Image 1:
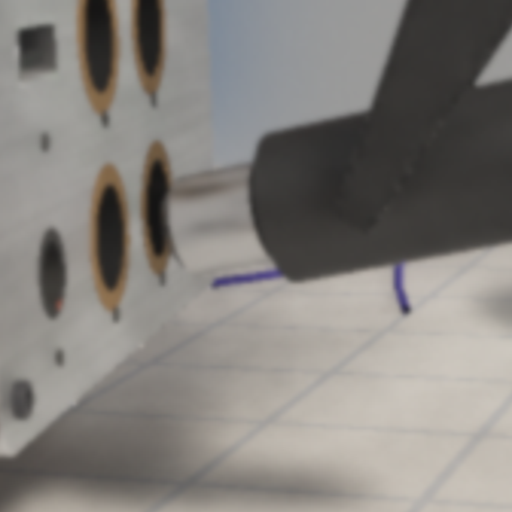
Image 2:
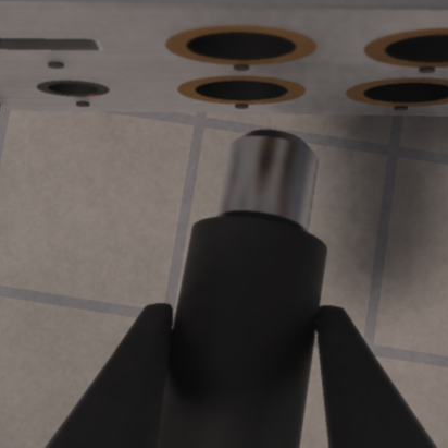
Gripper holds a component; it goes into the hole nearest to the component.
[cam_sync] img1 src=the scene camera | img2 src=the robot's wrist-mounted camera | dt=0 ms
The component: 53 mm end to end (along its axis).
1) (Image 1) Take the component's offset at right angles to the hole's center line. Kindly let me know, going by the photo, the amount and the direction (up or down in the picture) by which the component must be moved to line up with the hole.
Down, 0.9 mm

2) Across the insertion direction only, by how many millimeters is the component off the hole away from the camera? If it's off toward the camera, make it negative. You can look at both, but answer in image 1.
+4.6 mm

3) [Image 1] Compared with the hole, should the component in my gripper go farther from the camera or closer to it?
It should go closer to the camera.

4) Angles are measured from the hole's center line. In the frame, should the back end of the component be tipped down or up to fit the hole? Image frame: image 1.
down

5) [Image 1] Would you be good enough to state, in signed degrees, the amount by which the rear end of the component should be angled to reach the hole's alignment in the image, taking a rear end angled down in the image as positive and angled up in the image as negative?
+10°

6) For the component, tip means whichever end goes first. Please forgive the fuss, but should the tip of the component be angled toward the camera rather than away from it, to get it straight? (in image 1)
Yes
